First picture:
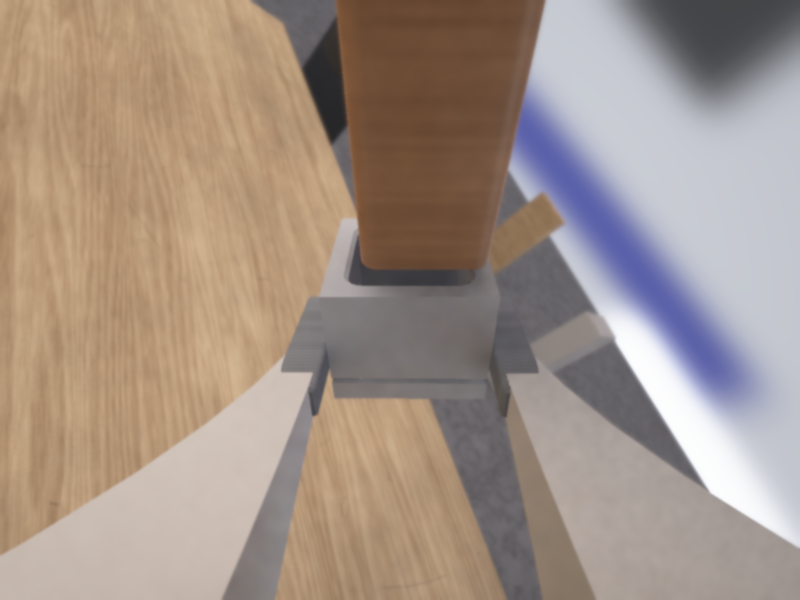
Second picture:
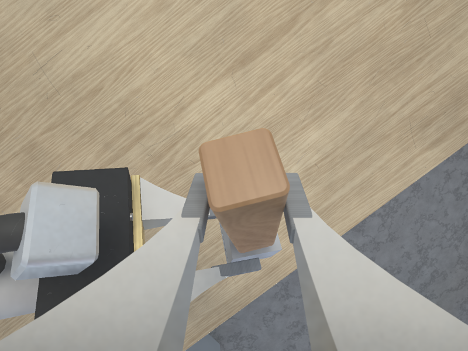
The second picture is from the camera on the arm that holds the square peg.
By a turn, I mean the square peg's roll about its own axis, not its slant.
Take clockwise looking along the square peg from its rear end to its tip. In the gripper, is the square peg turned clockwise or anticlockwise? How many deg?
anticlockwise, 14°
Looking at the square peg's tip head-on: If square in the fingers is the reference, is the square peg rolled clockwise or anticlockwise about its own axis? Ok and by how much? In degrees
clockwise, 14°
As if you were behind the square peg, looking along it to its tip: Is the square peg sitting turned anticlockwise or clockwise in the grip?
anticlockwise
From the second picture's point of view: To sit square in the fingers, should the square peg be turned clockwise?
yes
